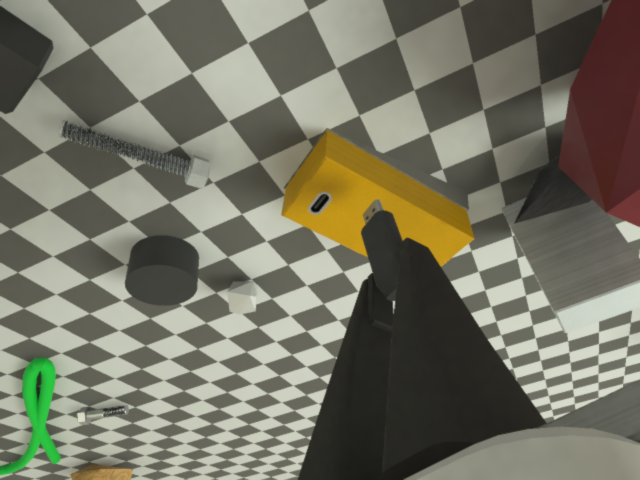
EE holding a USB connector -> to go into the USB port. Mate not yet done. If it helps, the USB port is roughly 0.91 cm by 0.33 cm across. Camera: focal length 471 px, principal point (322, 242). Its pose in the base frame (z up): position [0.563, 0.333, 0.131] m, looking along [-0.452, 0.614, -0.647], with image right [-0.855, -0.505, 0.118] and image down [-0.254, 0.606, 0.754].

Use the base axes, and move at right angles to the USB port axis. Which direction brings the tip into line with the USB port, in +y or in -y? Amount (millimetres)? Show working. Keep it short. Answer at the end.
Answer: Move right ≈ -16.9 mm, along [-0.84, -0.52, 0.16]
Move away from the camera ≈ 4.7 mm, along [-0.51, 0.85, 0.10]
y: -16.9 × -0.52 + 4.7 × 0.85 = 12.8 mm
So: +y, 12.8 mm
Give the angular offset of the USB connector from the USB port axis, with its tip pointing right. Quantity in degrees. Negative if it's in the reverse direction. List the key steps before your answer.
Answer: Tip at (371, 207)
30 mm back along its center line: (396, 282)
If it were straight, that would be at (374, 277)
The difference has a component of 22.1 px right
At about 3.65 px/mm, that's 22.1 / 3.65 = 6.1 mm
Its rear end leans asin(6.1 / 30) = 12° that way, so its tip points left
So: -12
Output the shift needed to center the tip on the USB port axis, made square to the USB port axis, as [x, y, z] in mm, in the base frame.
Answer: [11.8, 12.9, -2.2]
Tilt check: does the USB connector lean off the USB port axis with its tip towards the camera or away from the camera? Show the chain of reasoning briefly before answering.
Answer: Tip at (371, 207)
30 mm back along its center line: (396, 282)
If it were straight, that would be at (374, 277)
The difference has a component of 6.3 px away from the camera
At about 2.44 px/mm, that's 6.3 / 2.44 = 2.6 mm
Its rear end leans asin(2.6 / 30) = 5° that way, so its tip points towards the camera
So: towards
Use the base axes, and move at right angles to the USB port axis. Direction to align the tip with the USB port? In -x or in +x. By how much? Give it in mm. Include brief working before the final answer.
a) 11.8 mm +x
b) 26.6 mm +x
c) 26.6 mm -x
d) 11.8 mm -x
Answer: Move right ≈ -16.9 mm, along [-0.84, -0.52, 0.16]
Move away from the camera ≈ 4.7 mm, along [-0.51, 0.85, 0.10]
x: -16.9 × -0.84 + 4.7 × -0.51 = 11.8 mm
So: a
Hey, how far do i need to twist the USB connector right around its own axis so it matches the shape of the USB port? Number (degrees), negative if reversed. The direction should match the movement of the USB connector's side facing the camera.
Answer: 2
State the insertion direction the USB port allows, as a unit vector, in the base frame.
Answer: [-0.19, 0.00, -0.98]
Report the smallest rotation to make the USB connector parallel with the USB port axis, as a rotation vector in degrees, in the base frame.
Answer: [-2, 13, 0]
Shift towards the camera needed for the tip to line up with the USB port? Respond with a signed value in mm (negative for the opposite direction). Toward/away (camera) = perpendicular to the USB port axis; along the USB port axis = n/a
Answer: -4.7
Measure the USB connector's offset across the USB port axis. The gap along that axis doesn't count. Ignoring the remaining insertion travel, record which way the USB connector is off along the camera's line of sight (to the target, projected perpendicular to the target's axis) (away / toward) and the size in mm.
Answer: Toward, 4.7 mm
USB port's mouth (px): (319, 203)
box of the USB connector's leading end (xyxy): [362, 198, 380, 216]
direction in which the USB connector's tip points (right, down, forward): [-0.16, -0.74, 0.66]
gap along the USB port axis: 7.7 mm
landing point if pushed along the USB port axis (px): (370, 193)
